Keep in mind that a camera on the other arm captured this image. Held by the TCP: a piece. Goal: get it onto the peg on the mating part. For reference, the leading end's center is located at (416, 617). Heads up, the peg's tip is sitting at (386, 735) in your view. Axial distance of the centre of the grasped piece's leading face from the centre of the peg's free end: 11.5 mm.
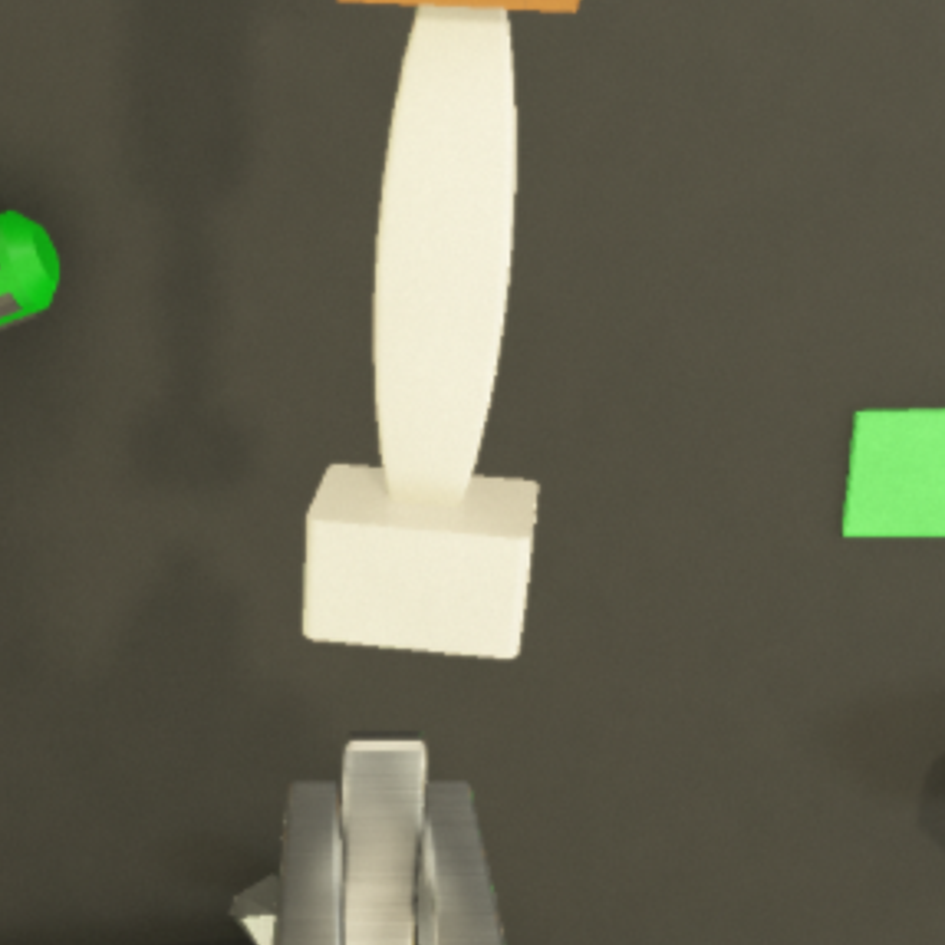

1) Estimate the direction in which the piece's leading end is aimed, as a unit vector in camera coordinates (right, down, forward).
[-0.02, 0.84, 0.54]

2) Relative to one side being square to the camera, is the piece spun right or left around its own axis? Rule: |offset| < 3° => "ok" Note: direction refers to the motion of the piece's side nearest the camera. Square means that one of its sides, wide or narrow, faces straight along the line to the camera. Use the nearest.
Left

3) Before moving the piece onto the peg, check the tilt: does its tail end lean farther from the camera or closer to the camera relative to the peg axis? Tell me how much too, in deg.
Farther, 6°

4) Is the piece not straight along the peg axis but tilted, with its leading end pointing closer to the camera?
Yes

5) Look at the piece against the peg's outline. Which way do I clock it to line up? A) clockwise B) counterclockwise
B

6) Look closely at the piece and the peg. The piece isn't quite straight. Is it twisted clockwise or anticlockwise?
clockwise

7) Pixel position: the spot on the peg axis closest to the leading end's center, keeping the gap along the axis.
(392, 608)

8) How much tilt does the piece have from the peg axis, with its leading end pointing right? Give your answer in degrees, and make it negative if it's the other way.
-1

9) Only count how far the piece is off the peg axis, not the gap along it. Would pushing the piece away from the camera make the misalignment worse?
No

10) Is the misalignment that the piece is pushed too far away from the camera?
No
